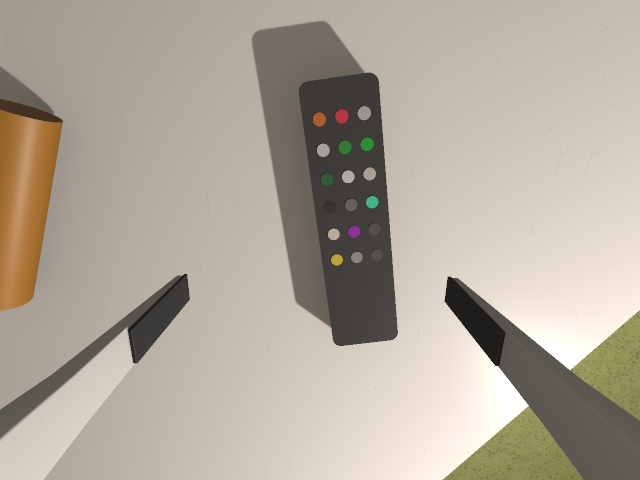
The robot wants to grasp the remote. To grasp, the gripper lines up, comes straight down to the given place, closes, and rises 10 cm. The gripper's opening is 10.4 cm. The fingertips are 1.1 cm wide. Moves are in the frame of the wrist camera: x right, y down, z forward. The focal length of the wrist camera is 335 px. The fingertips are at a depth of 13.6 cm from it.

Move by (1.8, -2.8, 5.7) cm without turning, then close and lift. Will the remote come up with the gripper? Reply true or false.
false

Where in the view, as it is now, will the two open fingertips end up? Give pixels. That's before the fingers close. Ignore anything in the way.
(259, 223) and (440, 225)

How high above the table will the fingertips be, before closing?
1.9 cm
